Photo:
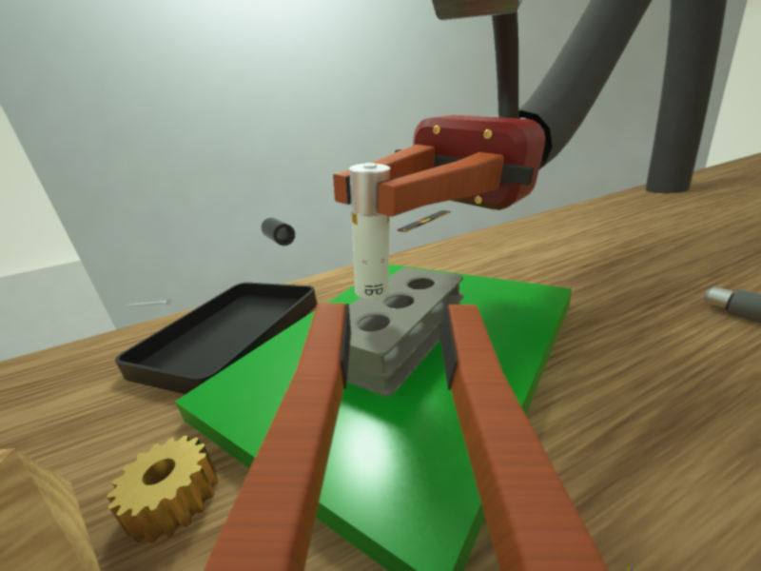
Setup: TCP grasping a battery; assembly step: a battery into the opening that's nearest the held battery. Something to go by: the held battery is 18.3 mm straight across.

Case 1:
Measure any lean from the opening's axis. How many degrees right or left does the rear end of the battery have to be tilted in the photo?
7° left.

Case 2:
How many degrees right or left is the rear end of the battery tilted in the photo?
7° right.

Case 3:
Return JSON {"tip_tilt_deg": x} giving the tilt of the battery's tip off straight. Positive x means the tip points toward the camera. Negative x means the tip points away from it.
{"tip_tilt_deg": -6}

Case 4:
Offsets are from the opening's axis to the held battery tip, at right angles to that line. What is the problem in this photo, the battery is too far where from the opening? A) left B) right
B

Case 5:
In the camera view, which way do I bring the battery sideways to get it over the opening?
To the left

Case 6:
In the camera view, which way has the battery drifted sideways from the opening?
To the right
